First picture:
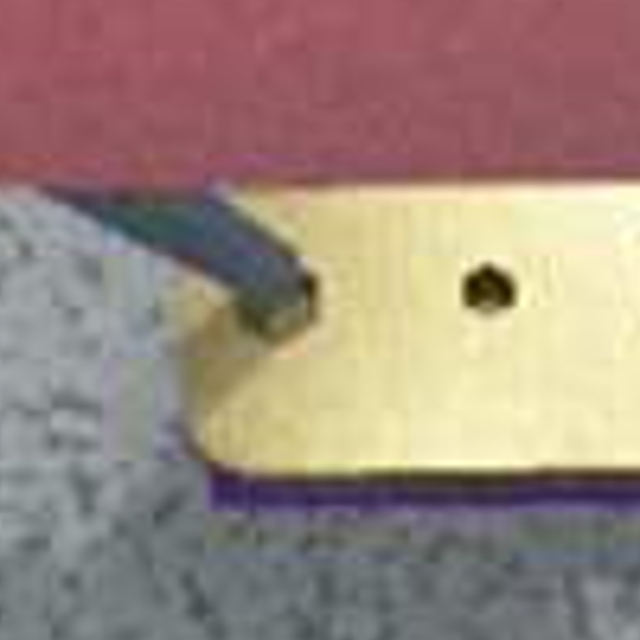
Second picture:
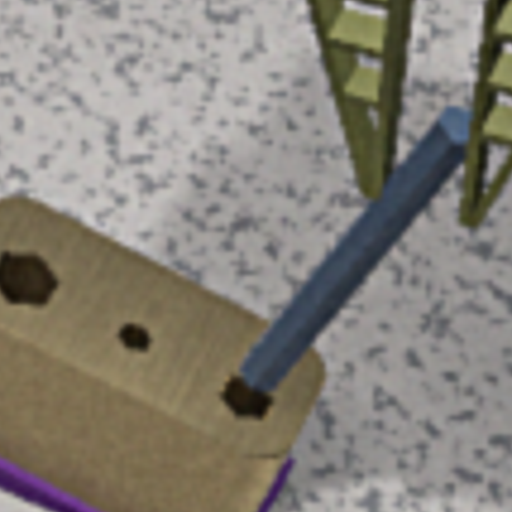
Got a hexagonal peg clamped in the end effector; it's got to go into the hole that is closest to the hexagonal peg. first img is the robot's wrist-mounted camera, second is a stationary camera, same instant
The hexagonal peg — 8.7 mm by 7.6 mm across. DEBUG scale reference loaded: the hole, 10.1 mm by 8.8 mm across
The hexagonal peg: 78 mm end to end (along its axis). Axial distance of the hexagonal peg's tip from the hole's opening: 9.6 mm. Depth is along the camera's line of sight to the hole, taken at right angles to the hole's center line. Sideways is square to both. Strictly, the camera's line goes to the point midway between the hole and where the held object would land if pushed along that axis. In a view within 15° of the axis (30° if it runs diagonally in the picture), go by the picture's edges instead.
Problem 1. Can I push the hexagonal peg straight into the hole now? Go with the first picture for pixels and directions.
Not yet. Tilt the hexagonal peg's rear end 8 degrees to the right, pivoting on its leading end. Shift the hexagonal peg 2 mm toward the bottom of the picture. Then slide it straight in.
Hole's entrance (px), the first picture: (276, 300)
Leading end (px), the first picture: (266, 271)
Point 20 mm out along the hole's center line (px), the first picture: (254, 270)
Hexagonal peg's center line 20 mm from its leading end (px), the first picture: (214, 241)
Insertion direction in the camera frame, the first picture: [0.26, 0.18, 0.95]
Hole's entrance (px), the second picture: (247, 397)
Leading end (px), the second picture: (259, 372)
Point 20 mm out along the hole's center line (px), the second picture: (280, 333)
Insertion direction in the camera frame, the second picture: [-0.13, 0.61, 0.78]
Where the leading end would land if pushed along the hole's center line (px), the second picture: (244, 403)
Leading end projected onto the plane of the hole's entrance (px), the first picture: (276, 286)
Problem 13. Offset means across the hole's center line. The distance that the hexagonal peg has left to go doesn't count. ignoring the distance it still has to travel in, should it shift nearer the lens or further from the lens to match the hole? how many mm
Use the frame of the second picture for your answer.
further from the lens, 2 mm
